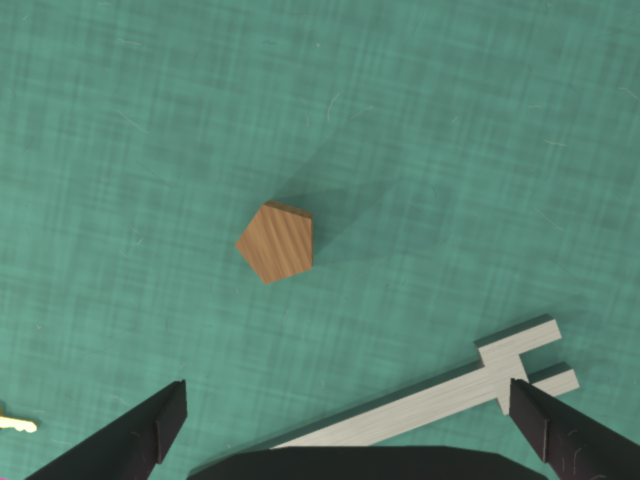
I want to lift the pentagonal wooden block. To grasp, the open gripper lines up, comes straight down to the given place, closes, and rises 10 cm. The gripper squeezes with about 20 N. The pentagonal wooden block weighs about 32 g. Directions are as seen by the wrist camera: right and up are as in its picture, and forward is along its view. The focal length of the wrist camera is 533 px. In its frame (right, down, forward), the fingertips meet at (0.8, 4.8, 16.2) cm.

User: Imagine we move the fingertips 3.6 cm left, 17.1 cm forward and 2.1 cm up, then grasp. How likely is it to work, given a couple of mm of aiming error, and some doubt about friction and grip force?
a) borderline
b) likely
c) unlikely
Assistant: c

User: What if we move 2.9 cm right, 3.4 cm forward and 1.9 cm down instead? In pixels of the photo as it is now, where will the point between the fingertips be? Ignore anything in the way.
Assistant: (420, 422)

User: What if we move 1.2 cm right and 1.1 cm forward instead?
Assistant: (383, 386)
